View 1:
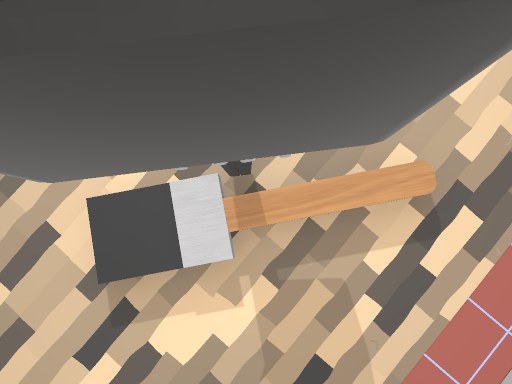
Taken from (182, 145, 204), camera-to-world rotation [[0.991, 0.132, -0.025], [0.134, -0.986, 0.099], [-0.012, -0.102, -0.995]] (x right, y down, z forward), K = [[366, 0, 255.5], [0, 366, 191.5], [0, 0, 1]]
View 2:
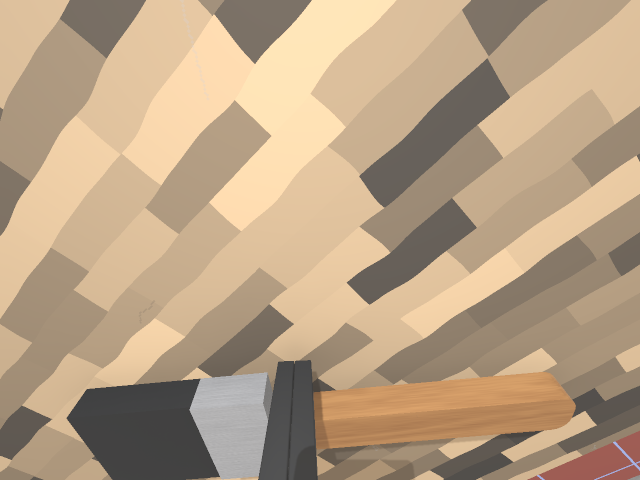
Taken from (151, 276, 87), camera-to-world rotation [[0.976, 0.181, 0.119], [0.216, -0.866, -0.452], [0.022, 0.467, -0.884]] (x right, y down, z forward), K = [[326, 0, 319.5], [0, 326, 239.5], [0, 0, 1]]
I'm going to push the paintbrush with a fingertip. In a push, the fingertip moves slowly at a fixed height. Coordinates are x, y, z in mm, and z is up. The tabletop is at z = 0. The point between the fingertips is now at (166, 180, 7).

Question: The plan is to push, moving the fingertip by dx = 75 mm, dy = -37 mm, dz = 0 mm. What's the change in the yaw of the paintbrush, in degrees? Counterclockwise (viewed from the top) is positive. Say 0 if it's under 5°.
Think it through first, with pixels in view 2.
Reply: The push goes from (296, 376) to (452, 457).
In view 2, it goes mostly right.
The center of mass is at (280, 424).
The push's line passes above the center of mass.
Pushing right, above the center of mass, turns it clockwise.
Answer: -23
